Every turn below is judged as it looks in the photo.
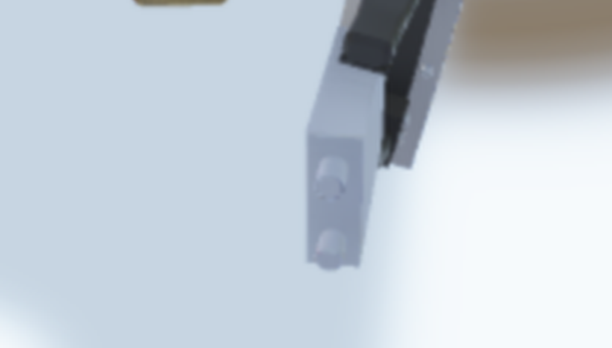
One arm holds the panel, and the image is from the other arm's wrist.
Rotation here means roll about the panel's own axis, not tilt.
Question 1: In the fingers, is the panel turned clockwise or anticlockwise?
anticlockwise
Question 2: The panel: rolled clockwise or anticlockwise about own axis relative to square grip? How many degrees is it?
anticlockwise, 10.6°
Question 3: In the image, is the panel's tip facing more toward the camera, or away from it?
toward
